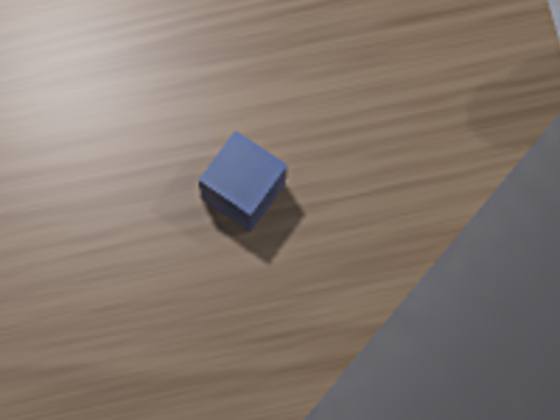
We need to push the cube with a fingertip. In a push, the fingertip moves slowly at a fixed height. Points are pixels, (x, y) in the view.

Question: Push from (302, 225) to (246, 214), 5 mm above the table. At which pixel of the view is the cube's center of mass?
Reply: (243, 181)

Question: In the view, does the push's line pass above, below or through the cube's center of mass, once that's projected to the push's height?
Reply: Below it

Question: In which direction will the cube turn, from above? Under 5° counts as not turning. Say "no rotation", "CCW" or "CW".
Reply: CW
